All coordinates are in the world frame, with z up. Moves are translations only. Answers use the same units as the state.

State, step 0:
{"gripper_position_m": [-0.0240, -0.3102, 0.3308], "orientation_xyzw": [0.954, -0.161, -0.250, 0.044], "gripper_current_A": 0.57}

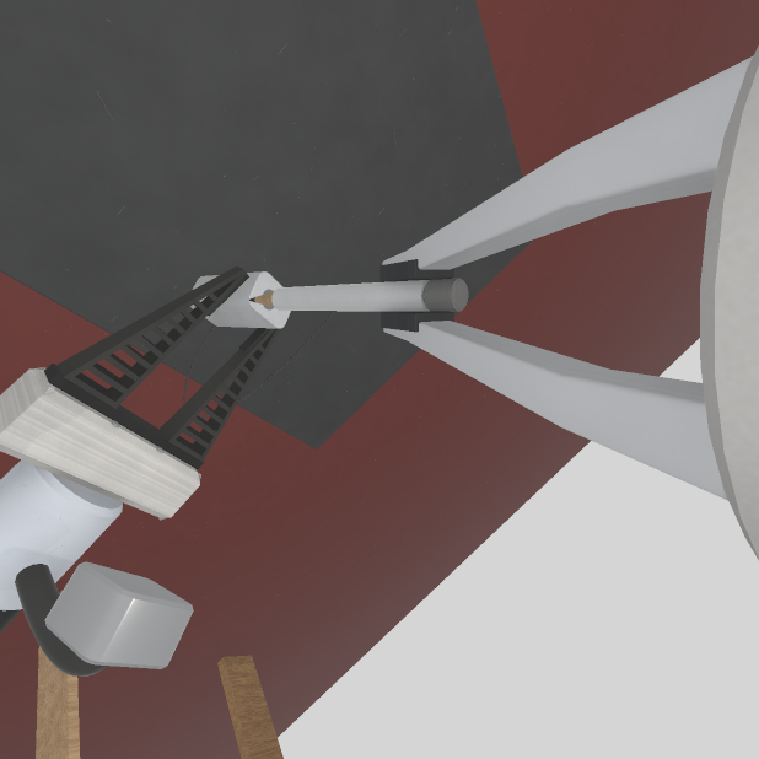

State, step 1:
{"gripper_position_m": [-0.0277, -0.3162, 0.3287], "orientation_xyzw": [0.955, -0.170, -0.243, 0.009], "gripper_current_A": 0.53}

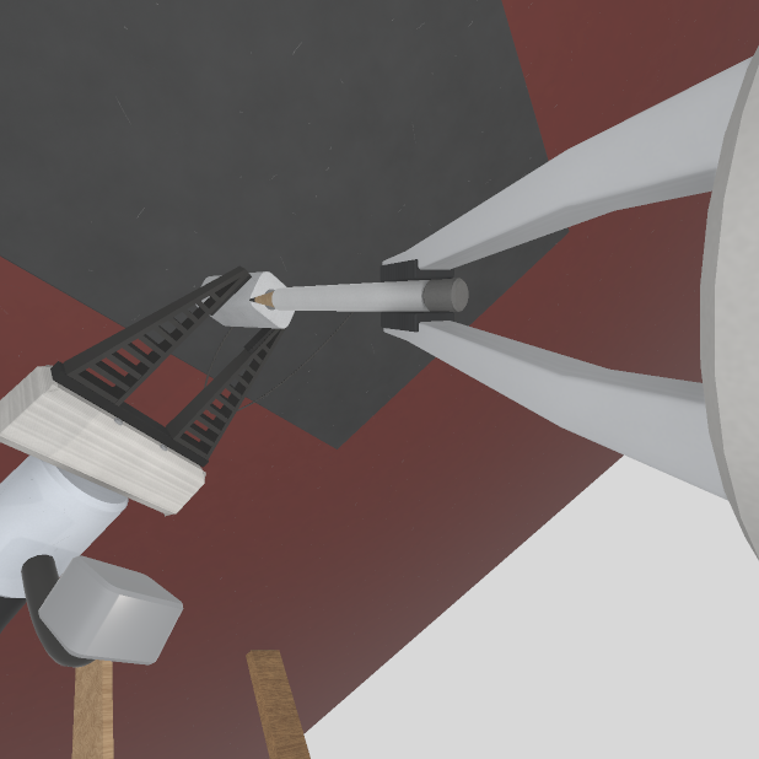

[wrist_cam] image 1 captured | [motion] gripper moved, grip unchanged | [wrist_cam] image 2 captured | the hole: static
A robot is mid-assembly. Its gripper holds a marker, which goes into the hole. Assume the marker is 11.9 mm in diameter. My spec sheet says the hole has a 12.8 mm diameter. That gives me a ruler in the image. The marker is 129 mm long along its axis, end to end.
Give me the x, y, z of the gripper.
[-0.0277, -0.3162, 0.3287]

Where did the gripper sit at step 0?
[-0.0240, -0.3102, 0.3308]

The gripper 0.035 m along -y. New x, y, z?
[-0.0277, -0.3512, 0.3287]
